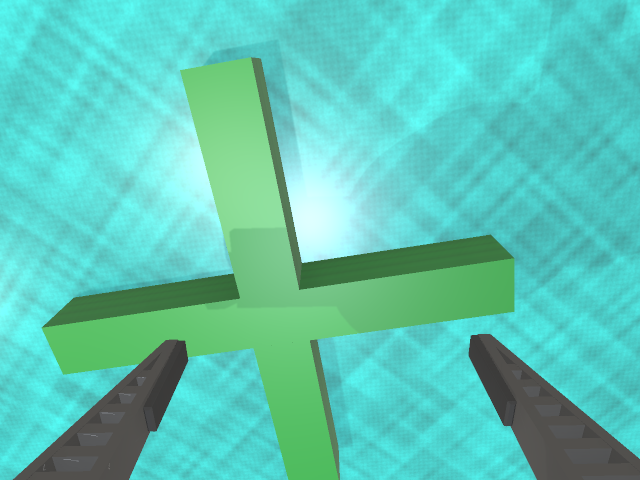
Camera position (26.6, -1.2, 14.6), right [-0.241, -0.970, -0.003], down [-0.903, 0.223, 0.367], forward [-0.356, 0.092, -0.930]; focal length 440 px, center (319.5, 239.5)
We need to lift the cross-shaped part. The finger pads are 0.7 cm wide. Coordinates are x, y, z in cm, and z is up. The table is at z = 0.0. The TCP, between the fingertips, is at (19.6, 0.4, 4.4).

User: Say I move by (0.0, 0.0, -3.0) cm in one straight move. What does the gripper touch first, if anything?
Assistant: The cross-shaped part

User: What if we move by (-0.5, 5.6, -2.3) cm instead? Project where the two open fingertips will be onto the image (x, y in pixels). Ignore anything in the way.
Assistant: (58, 356) and (286, 352)

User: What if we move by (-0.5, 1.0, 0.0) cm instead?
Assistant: (159, 370) and (434, 365)
